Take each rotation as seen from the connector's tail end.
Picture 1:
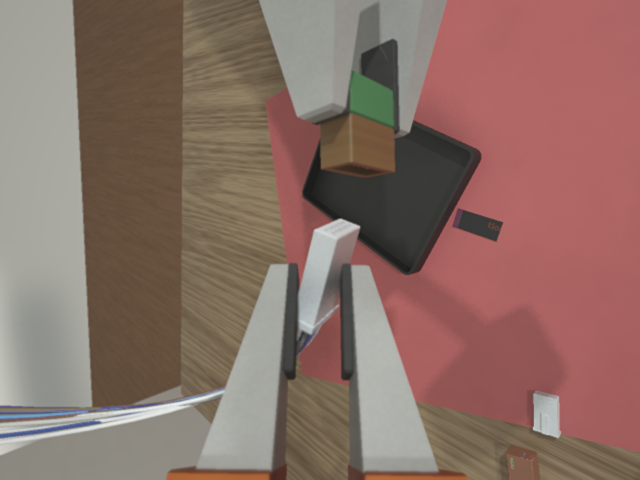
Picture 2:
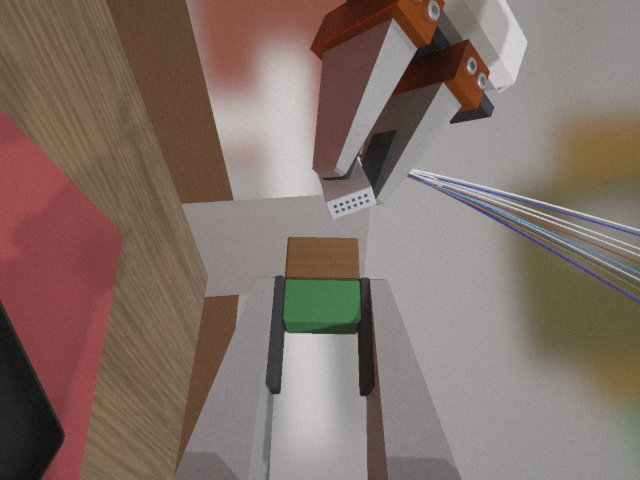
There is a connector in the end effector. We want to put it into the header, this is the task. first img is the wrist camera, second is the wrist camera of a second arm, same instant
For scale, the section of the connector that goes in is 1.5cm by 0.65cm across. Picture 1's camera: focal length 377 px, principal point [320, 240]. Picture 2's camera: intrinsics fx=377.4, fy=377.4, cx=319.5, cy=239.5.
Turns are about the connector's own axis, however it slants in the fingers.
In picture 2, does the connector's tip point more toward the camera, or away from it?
Toward

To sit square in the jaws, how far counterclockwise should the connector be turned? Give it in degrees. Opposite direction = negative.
-28

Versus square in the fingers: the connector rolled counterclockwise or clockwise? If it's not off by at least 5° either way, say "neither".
Counterclockwise
